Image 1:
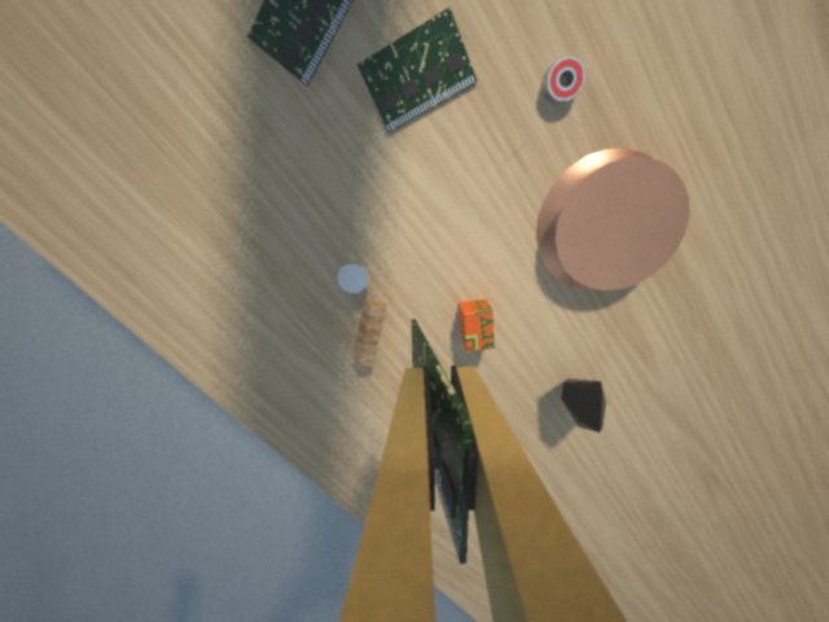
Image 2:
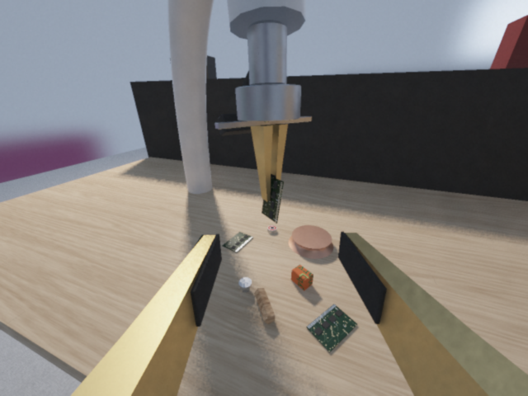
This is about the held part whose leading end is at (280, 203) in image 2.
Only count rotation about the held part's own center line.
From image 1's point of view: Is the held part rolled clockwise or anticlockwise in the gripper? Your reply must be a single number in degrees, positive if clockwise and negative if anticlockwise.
-10.6
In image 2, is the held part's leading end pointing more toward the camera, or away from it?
Toward
